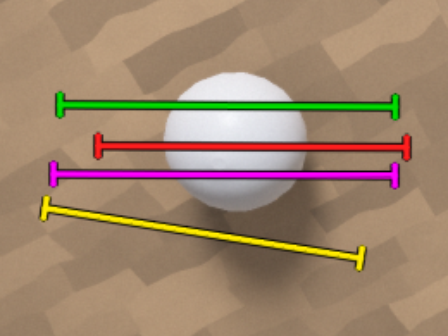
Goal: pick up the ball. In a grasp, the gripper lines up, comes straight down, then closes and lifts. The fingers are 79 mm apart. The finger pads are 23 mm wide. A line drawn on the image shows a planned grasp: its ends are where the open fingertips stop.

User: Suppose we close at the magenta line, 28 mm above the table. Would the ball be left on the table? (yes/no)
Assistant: yes
